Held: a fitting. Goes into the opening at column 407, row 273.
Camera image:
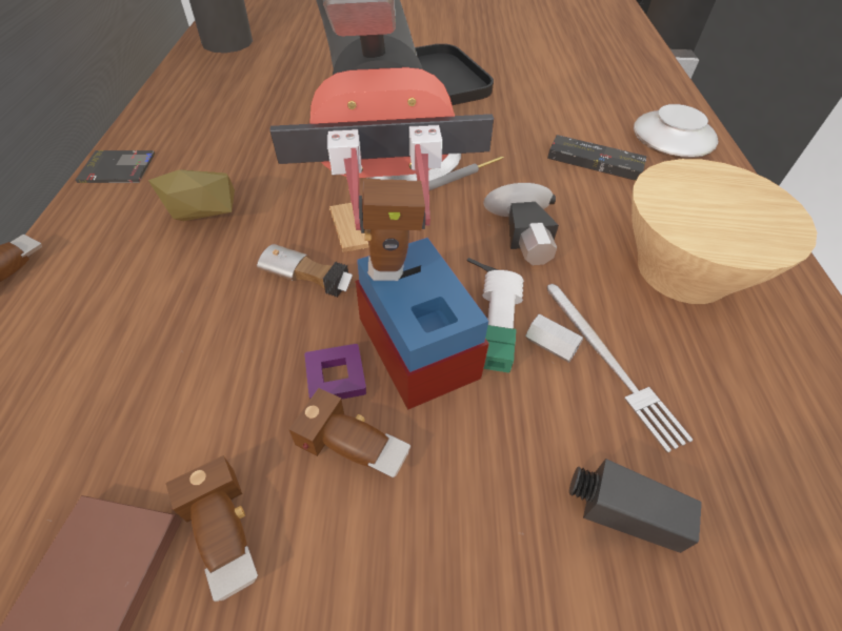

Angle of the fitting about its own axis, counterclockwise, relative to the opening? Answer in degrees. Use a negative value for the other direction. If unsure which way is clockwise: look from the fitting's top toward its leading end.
-20.3
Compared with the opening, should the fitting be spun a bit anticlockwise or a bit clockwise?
anticlockwise
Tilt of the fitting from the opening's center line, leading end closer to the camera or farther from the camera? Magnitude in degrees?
1.3 degrees farther
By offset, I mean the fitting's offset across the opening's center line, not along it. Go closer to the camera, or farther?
Farther.
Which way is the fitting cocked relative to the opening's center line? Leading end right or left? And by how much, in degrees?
5.5 degrees left
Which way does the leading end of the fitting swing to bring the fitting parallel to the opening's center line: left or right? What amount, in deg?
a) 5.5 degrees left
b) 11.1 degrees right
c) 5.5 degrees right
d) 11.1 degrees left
c
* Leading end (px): (385, 277)
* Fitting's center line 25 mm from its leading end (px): (388, 246)
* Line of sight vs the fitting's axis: 42.4 degrees
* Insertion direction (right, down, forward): [-0.03, 0.63, 0.77]
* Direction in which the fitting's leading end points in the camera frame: [-0.12, 0.61, 0.78]
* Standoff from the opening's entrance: 1.0 mm
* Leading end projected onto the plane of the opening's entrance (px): (385, 278)
